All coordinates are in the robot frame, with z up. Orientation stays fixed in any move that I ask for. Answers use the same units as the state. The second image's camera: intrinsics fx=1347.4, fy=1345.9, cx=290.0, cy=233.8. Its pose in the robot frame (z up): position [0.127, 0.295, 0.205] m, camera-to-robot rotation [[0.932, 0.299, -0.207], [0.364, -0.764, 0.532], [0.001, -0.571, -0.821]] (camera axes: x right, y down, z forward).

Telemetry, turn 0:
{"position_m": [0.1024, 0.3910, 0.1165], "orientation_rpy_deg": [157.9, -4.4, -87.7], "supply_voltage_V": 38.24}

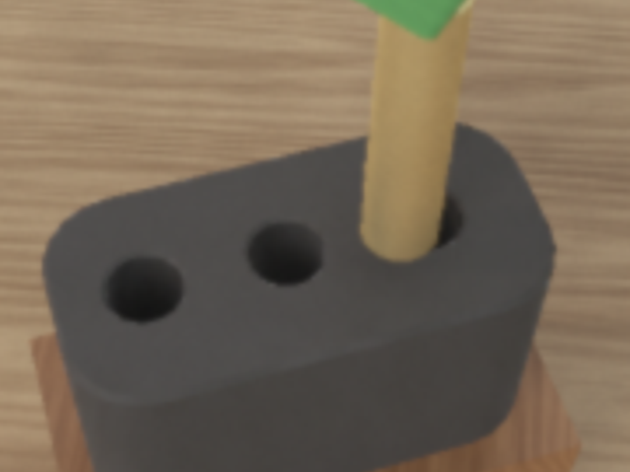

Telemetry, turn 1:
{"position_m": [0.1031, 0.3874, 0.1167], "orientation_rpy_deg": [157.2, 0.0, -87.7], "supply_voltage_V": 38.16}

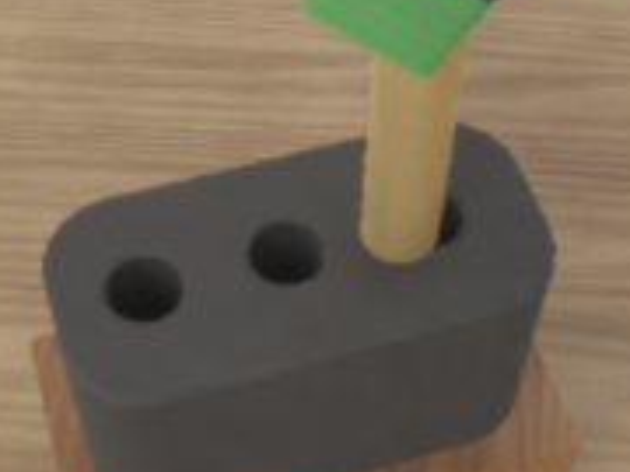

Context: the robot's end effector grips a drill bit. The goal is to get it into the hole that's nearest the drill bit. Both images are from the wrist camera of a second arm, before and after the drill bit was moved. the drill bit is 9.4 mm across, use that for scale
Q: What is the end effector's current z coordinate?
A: 0.1167 m

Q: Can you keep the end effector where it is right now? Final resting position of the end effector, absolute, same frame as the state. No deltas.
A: [0.1031, 0.3874, 0.1167]

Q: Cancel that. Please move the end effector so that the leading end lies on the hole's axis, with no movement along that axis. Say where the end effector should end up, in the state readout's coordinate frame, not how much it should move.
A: [0.1048, 0.3926, 0.1167]

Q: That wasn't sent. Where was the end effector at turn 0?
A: [0.1024, 0.3910, 0.1165]
